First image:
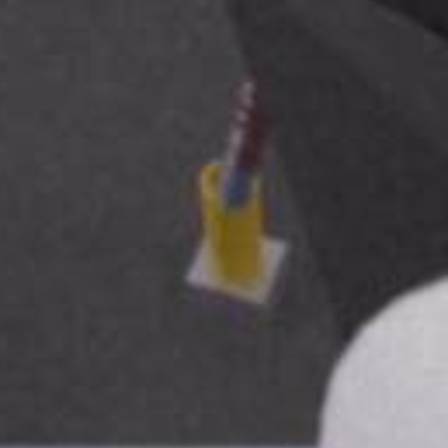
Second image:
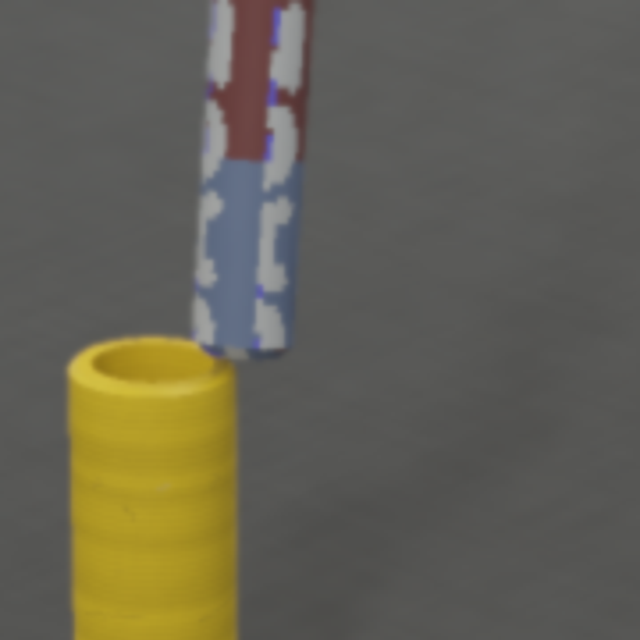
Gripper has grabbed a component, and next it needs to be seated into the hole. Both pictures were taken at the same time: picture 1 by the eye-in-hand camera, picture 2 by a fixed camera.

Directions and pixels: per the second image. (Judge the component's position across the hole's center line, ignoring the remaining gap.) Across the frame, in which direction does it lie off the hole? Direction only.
right

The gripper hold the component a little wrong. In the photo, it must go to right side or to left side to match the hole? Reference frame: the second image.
Left side

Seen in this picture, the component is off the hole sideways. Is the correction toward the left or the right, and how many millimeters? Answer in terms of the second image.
Toward the left, 5.2 mm

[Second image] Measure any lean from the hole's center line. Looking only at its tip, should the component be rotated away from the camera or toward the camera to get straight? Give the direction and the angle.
Away from the camera, 12°

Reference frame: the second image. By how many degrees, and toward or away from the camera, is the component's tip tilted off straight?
12 degrees, toward the camera.

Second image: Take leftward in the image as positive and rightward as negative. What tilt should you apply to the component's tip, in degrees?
-4°
